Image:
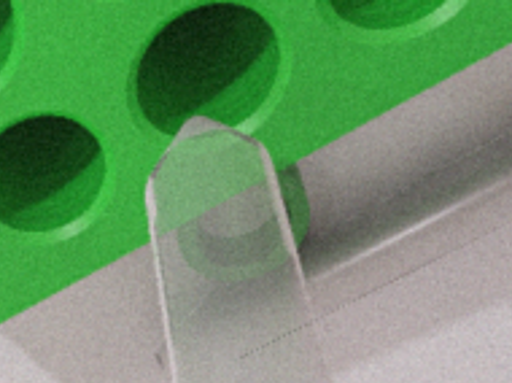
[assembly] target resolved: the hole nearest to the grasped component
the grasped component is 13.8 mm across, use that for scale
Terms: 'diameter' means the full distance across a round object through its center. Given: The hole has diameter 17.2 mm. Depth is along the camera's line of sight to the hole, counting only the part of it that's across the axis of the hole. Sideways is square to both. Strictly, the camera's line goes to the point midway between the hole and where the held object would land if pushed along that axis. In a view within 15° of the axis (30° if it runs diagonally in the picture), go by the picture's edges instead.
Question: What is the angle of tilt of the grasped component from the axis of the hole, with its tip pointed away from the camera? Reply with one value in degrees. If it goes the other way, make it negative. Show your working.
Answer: If it were straight, the grasped component would be seen about 30° from end-on
It's seen about 31° from end-on
Its rear end leans 31 - 30 = 1° away from the camera, so its tip points towards the camera
Final answer: -1

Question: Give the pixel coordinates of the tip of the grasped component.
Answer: (196, 130)

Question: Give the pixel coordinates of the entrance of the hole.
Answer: (207, 79)

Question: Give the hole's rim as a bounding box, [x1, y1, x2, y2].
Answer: [136, 7, 281, 144]

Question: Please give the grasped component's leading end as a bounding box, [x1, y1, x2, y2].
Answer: [181, 116, 211, 143]

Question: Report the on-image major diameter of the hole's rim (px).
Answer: 156

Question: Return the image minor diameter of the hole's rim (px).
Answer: 124

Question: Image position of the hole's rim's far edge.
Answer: (219, 140)

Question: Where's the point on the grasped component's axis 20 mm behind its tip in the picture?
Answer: (216, 226)

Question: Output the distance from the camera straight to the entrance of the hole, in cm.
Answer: 17.1 cm

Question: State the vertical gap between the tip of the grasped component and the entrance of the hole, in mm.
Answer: 10.9

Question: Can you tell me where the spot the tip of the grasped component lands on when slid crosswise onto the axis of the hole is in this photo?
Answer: (217, 125)

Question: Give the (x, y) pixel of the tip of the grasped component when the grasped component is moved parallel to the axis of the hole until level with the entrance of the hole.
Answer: (187, 84)
